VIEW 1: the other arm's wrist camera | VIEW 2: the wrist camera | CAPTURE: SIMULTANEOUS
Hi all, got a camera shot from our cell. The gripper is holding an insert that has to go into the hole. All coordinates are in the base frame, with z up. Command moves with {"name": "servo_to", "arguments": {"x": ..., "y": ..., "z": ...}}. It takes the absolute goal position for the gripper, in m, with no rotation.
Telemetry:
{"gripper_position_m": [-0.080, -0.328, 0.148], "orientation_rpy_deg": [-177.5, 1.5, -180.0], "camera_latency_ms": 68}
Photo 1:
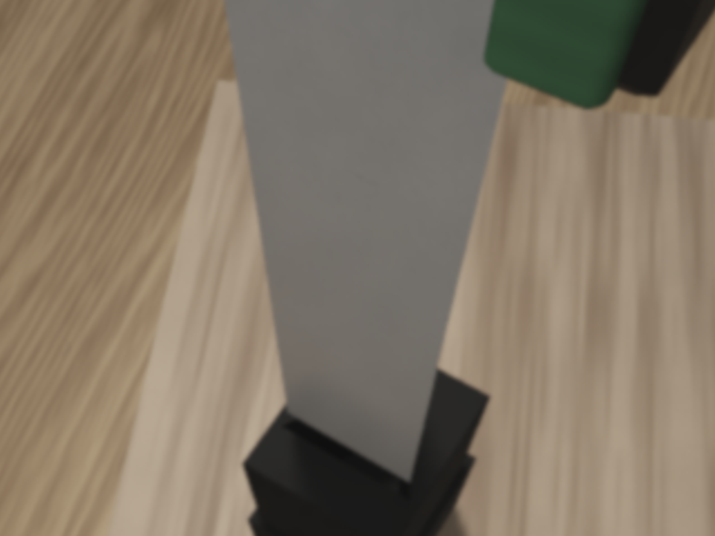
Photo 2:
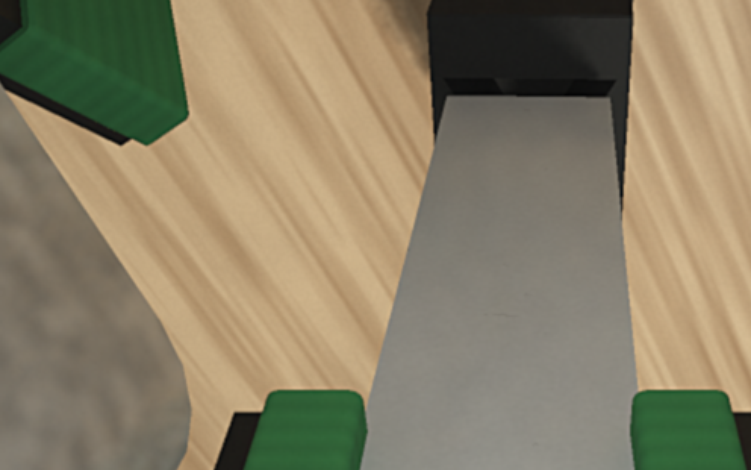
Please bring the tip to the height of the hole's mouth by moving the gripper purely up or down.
{"name": "servo_to", "arguments": {"x": -0.080, "y": -0.328, "z": 0.142}}
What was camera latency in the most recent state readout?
68 ms
